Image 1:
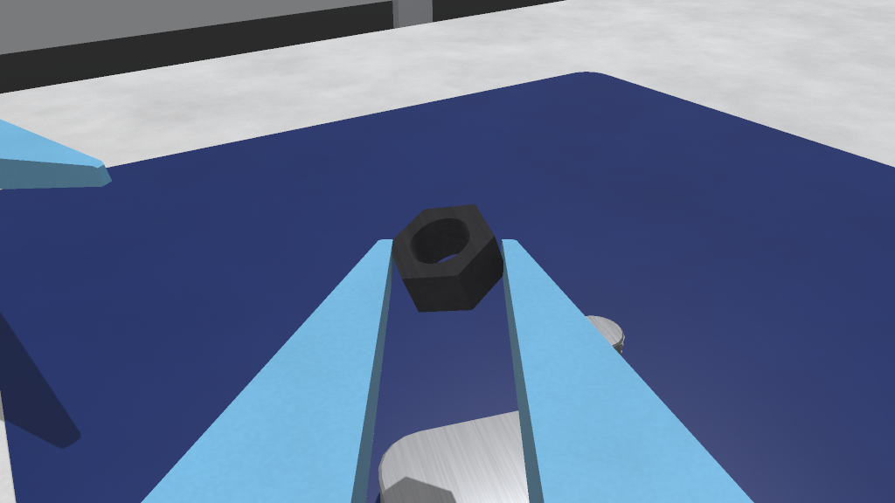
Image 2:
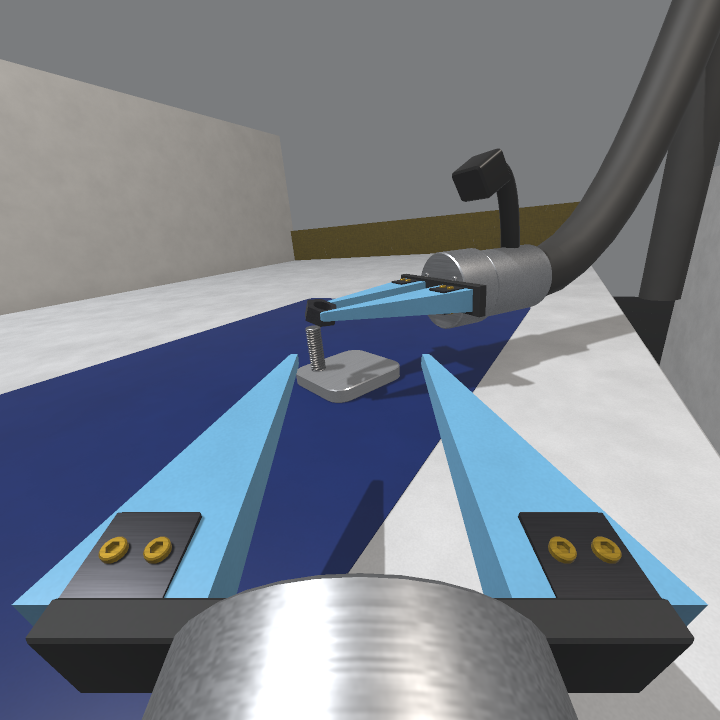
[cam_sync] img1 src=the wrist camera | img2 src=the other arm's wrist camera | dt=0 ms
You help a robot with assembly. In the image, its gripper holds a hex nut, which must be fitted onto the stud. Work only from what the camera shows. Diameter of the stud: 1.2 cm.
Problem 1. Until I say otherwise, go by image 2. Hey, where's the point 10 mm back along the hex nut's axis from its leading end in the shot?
(322, 305)
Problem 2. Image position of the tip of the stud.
(312, 327)
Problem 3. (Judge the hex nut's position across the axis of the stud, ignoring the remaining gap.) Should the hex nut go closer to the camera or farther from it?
Farther
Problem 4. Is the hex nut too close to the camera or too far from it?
Too close
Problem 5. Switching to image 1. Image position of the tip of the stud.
(595, 330)
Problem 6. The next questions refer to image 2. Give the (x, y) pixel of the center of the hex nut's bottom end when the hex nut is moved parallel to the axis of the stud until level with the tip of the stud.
(321, 337)
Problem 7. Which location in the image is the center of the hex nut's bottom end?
(319, 319)
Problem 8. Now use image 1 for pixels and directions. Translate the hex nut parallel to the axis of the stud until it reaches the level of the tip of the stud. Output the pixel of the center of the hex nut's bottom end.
(454, 324)
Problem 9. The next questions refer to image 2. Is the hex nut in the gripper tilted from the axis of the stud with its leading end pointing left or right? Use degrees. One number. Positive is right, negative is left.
-17
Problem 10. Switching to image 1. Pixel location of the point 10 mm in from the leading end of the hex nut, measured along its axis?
(439, 241)
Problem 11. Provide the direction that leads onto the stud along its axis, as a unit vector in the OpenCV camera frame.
[0.00, 0.87, 0.50]
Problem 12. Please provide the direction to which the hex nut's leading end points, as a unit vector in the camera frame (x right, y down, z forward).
[0.30, 0.69, 0.66]
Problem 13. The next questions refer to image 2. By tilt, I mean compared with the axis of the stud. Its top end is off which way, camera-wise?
Toward the camera.
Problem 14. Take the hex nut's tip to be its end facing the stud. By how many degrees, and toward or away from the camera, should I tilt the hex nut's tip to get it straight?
14 degrees, toward the camera.
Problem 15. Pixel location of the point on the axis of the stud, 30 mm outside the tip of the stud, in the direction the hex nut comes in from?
(307, 287)
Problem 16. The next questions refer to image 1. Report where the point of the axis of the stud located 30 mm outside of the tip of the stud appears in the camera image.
(613, 201)
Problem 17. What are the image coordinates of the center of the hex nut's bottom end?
(454, 275)
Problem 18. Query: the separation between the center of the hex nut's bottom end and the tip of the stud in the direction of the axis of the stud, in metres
0.0123 m
